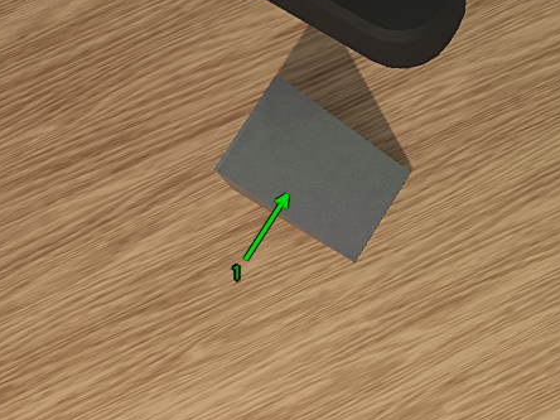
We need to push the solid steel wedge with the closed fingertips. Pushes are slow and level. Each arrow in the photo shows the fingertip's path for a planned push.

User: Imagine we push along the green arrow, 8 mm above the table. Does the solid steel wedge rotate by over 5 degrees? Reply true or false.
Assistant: false
